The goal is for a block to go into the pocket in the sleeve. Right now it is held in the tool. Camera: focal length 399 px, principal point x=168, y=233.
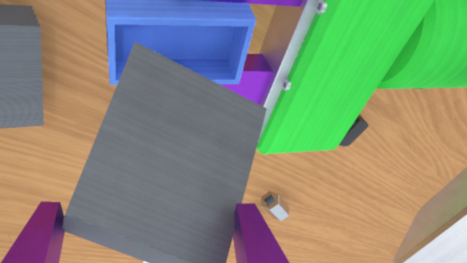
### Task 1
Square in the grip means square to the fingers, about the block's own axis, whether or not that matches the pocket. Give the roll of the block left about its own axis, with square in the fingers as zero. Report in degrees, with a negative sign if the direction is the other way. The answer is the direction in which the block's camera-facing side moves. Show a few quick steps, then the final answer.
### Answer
Across its leading end, its midline runs from x=127, y=60 to x=251, y=121
Square in the fingers, that would run from x=126, y=74 to x=259, y=110
So it's rolled about 17° right
Answer: -17
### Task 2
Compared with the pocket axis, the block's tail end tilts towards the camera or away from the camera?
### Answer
away
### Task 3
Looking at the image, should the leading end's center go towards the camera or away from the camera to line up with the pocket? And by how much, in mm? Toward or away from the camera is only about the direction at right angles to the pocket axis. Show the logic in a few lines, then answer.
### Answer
Leading end at x=192, y=92, pocket at x=179, y=54
Gap along the axis ≈ 26.7 mm
Pushed straight in, it lands at x=180, y=46
Its miss has a component of 7.2 px towards the camera
Scale that way ≈ 2.44 px/mm
Offset = 7.2 / 2.44 = 3.0 mm
Answer: 3.0 mm away
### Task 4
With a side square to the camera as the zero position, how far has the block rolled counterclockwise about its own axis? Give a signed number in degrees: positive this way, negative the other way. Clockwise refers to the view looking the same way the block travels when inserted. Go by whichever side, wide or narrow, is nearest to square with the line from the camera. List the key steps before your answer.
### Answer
Across its leading end, its midline runs from x=127, y=60 to x=251, y=121
Square to the camera, that would run from x=126, y=68 to x=256, y=115
So it's rolled about 10° clockwise
Answer: -10
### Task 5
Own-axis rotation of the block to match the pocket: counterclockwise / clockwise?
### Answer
counterclockwise
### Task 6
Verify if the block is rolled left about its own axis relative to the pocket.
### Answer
no
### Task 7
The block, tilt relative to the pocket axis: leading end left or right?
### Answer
right
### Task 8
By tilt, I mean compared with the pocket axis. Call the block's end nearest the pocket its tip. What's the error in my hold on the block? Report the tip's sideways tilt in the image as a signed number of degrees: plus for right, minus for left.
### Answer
28°
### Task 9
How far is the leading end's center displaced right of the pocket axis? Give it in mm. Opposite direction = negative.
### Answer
0.8
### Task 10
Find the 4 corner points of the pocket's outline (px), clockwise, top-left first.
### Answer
x=114, y=24, x=248, y=26, x=235, y=79, x=115, y=80
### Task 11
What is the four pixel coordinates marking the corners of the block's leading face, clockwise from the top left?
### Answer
x=135, y=40, x=267, y=107, x=237, y=134, x=121, y=78
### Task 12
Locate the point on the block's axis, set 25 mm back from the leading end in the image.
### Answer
x=170, y=156
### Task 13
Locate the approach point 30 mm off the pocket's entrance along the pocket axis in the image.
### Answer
x=193, y=106
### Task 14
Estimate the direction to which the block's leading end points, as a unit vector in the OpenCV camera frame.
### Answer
[0.29, -0.91, 0.29]
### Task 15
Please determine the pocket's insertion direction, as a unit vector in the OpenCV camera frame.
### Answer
[-0.13, -0.83, 0.55]
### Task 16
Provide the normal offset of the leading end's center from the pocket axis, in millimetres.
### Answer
3.1
